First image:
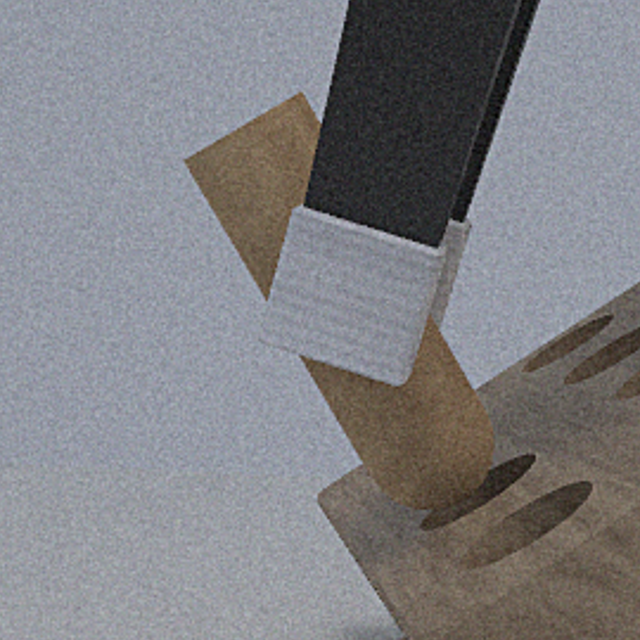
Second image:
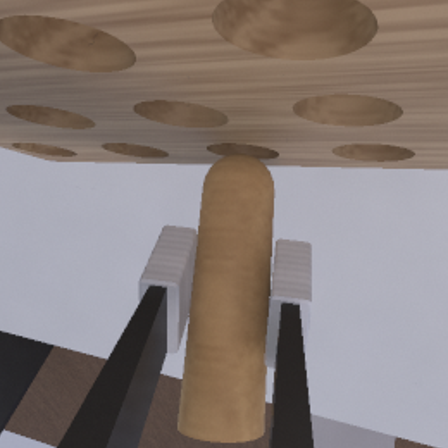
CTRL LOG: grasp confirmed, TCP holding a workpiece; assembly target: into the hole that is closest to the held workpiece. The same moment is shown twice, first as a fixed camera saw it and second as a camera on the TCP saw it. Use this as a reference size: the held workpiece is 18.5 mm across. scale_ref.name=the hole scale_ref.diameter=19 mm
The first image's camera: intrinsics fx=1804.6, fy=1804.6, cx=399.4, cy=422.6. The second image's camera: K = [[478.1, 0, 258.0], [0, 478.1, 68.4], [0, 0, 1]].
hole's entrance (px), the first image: [477, 491]
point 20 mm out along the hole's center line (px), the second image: [234, 233]
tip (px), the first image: [460, 498]
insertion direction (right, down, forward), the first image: [0.53, 0.83, 0.14]
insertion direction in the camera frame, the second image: [0.09, -0.93, 0.37]
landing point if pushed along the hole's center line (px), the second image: [241, 153]
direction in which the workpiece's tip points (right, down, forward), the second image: [0.06, -0.91, 0.41]
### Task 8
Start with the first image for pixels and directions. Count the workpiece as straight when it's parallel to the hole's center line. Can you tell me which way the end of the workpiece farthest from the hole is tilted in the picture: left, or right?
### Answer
Right
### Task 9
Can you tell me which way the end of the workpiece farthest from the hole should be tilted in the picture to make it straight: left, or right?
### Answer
Left
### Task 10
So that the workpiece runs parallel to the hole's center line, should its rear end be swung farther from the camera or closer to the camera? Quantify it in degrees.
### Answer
farther, 2.3 degrees
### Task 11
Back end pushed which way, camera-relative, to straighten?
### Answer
Away from the camera.
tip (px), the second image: [241, 154]
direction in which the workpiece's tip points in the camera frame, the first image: [0.50, 0.85, 0.18]
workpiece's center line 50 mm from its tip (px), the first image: [278, 187]
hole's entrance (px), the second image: [242, 151]
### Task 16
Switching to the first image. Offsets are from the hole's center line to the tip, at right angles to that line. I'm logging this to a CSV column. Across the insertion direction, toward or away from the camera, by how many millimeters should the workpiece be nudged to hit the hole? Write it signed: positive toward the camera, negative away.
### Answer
1.3
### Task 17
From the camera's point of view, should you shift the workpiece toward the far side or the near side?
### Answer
The near side
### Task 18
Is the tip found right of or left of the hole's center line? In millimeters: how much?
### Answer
left, 2.6 mm
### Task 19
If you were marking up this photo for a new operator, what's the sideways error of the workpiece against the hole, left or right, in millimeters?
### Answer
Left, 2.6 mm
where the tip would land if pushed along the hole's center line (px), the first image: [461, 500]
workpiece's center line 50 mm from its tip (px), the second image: [224, 376]
